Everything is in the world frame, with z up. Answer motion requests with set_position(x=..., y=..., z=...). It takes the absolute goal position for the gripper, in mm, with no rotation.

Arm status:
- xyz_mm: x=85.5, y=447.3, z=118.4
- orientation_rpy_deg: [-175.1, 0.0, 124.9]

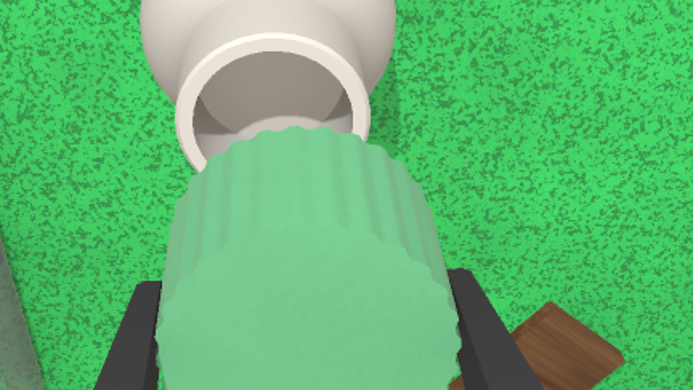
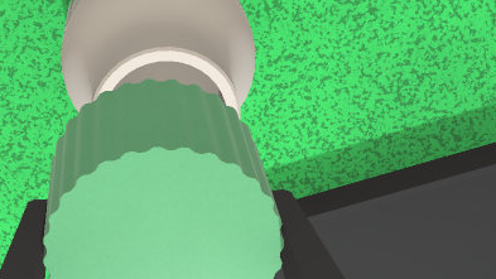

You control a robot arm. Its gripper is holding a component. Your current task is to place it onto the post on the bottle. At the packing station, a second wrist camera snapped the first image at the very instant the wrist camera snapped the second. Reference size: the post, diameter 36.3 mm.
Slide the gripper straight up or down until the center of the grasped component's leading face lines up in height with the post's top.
set_position(x=85.5, y=447.3, z=84.5)
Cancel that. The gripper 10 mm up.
set_position(x=85.5, y=447.3, z=128.4)
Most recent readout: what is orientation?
[-175.1, 0.0, 124.9]
